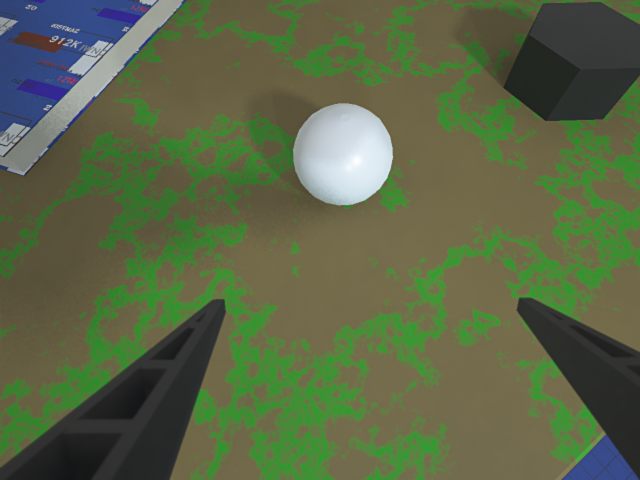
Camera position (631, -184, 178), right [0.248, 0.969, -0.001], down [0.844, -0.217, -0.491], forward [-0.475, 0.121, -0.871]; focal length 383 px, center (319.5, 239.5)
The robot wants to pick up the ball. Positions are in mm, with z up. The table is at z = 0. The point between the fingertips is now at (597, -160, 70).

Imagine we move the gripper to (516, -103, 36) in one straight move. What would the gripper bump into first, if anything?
The ball

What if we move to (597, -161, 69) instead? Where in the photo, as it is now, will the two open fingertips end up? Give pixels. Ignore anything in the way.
(219, 307) and (512, 305)
